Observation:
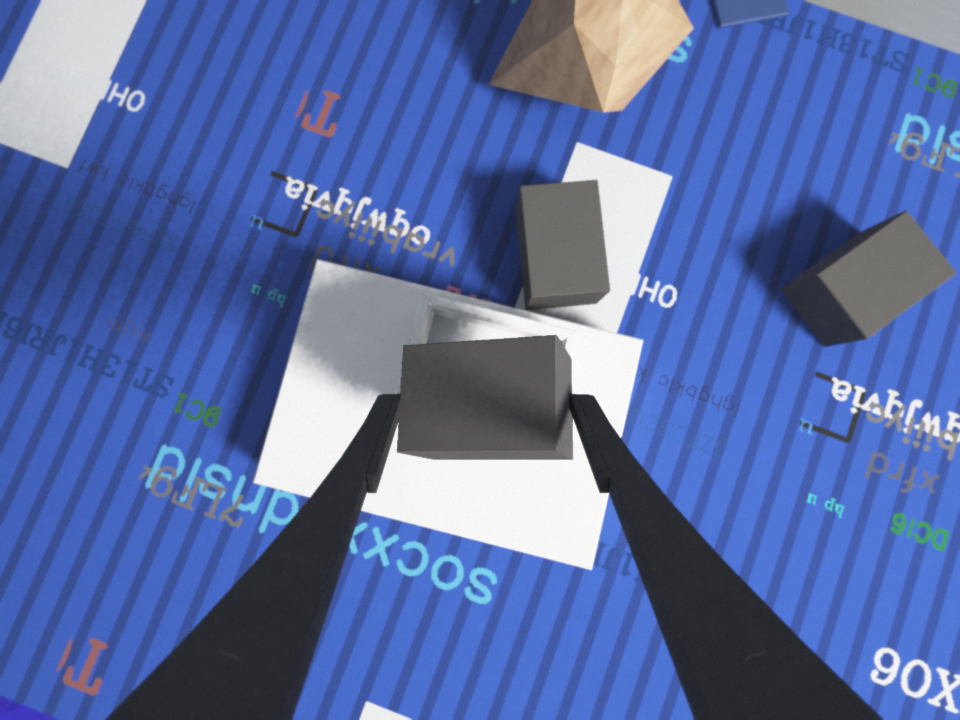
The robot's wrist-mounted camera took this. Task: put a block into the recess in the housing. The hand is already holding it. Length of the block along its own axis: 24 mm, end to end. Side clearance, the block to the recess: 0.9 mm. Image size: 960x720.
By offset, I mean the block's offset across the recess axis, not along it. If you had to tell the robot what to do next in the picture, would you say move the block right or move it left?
I'd say move it left.
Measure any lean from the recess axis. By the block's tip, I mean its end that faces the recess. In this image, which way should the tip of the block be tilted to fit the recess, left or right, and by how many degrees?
Left, 18.1 degrees
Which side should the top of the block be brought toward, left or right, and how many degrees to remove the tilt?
Right, 18.1°
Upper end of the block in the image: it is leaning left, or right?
left
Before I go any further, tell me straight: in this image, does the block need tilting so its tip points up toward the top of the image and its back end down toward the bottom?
Yes
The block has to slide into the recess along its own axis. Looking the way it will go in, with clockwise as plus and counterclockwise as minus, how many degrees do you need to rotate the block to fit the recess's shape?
+14.1°
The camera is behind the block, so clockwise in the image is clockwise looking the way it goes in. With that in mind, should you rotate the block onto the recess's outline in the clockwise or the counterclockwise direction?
Rotate it in the clockwise direction.
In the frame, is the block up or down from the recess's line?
It's down from the line in the frame.
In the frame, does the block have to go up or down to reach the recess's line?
It has to go up in the frame.
